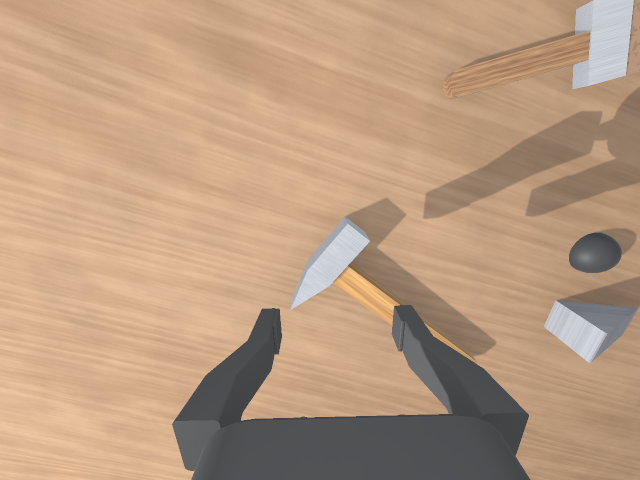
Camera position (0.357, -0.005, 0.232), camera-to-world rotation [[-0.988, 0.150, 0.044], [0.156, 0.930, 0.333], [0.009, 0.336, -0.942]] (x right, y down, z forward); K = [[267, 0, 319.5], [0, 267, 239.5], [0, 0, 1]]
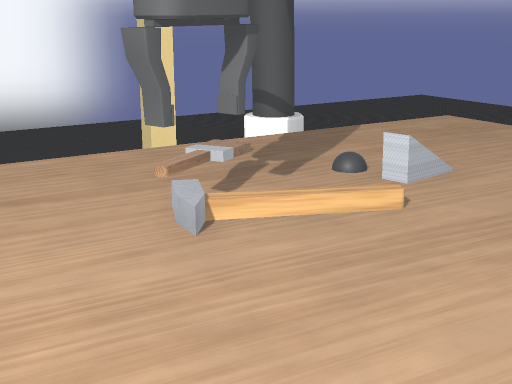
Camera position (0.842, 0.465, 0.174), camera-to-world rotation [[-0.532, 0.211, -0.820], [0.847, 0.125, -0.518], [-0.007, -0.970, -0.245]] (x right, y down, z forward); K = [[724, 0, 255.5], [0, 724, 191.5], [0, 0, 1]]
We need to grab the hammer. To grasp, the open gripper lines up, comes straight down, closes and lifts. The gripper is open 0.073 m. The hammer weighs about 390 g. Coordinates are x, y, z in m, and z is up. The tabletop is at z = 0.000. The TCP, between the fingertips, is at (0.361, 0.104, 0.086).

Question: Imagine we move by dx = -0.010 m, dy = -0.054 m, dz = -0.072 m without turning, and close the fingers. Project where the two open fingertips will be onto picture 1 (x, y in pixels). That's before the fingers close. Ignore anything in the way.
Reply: (290, 214) and (377, 212)

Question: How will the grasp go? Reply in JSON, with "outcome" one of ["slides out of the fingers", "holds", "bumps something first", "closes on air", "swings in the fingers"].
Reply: {"outcome": "slides out of the fingers"}

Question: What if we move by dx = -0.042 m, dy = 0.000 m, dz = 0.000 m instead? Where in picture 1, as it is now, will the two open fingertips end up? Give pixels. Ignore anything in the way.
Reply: (344, 313) and (457, 311)

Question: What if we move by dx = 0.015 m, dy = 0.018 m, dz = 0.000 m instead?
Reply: (264, 347) and (371, 344)

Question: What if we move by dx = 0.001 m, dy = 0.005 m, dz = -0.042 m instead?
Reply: (287, 295) and (378, 293)

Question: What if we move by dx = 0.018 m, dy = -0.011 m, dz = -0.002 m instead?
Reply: (251, 310) and (363, 308)
